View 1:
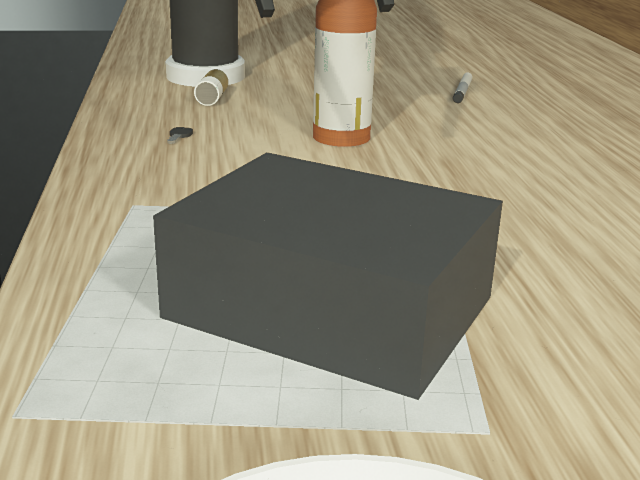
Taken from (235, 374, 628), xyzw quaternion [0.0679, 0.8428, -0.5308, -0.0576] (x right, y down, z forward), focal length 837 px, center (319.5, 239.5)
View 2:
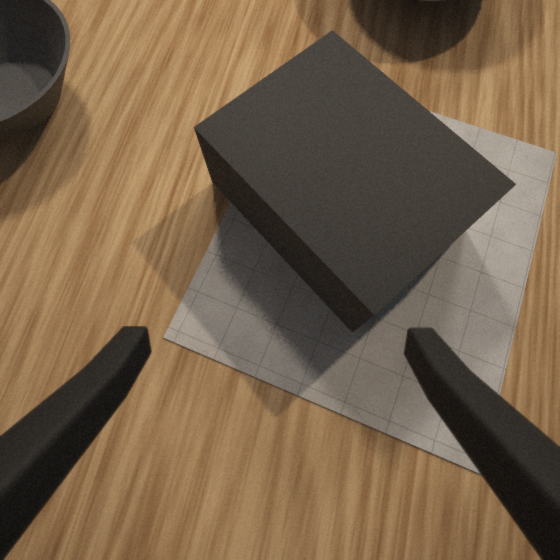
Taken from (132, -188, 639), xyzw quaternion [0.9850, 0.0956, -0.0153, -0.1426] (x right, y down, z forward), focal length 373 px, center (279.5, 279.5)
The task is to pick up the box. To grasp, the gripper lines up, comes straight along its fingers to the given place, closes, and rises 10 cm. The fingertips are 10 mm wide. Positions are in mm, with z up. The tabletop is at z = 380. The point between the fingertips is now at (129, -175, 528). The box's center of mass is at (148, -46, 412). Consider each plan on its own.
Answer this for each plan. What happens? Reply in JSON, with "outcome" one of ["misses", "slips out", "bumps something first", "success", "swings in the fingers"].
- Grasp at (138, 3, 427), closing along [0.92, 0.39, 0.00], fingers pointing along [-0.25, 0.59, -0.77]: {"outcome": "bumps something first"}
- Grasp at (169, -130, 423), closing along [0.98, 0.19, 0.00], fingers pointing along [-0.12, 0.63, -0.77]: {"outcome": "slips out"}
